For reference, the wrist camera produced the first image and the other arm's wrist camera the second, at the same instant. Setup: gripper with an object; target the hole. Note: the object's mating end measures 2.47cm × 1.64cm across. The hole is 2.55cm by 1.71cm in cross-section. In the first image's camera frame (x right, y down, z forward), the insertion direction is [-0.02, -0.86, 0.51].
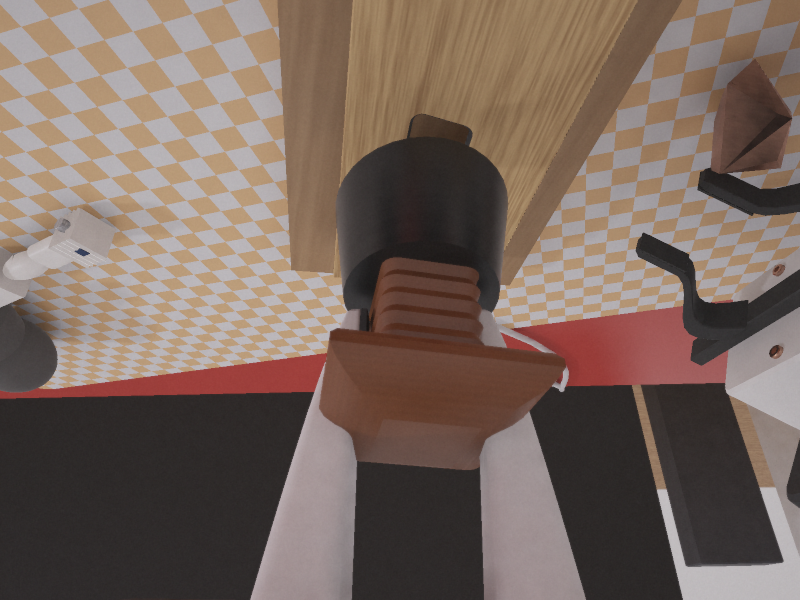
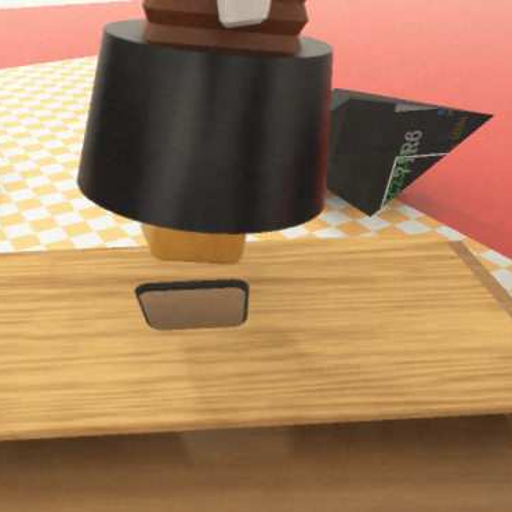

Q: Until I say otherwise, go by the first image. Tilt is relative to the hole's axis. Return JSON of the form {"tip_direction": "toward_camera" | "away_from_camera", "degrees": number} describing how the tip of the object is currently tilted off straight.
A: {"tip_direction": "away_from_camera", "degrees": 6}
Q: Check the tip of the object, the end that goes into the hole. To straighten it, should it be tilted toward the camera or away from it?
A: Toward the camera
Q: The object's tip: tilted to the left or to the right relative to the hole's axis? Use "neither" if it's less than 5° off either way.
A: neither
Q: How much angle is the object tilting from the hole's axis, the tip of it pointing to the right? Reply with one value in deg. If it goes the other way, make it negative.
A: 1
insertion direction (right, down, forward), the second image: [0.02, 0.79, 0.62]
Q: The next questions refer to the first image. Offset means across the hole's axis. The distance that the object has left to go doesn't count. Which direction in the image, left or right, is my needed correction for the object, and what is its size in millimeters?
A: Right, 4.8 mm
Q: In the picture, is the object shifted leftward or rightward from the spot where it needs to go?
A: It's shifted leftward.
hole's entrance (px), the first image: (435, 151)
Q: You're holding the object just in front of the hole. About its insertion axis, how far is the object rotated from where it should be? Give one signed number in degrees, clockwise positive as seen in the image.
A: +2°
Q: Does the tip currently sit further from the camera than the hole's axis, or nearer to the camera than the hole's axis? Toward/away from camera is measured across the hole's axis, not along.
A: nearer
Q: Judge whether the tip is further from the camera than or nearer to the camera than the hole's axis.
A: nearer
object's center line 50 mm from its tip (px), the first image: (420, 324)
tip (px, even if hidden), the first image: (420, 180)
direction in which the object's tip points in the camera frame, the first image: [0.02, -0.80, 0.59]
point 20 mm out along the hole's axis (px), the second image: (195, 225)
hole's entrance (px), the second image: (194, 303)
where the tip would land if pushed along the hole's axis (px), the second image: (194, 291)
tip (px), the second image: (194, 245)
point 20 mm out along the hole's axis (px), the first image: (438, 203)
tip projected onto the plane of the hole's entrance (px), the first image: (419, 149)
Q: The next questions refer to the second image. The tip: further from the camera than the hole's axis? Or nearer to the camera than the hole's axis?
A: further
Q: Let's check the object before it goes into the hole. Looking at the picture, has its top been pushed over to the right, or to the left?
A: Right
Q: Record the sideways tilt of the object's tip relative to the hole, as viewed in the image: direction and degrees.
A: Left, 5°
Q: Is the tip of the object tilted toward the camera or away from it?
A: toward
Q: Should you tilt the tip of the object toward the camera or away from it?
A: away
